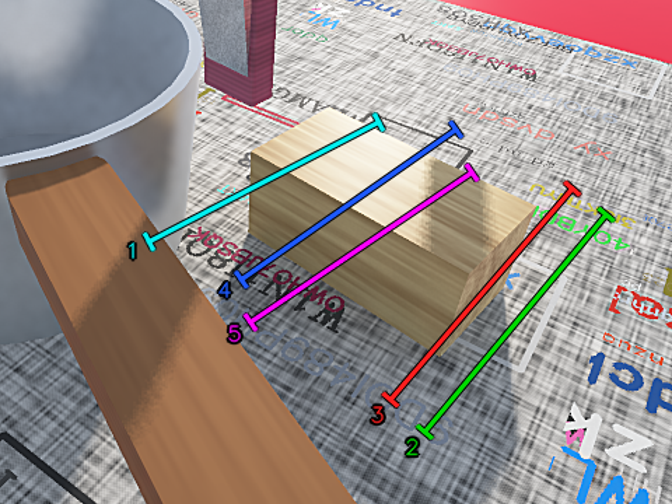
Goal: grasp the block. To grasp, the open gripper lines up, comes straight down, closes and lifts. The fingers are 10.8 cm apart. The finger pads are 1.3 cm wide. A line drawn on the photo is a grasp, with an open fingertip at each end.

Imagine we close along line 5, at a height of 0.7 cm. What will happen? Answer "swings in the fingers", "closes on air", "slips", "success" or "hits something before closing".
success
